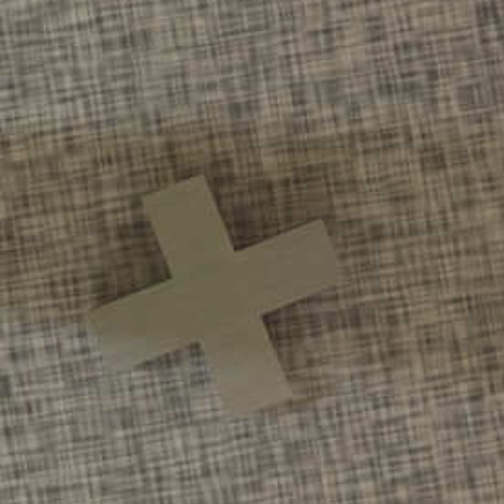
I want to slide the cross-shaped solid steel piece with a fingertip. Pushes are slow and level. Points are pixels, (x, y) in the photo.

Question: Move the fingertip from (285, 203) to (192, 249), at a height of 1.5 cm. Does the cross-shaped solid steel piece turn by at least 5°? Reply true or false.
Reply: true

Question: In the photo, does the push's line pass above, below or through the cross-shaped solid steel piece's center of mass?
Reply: Above it

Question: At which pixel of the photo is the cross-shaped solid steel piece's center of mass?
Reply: (216, 294)

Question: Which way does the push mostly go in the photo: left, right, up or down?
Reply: left
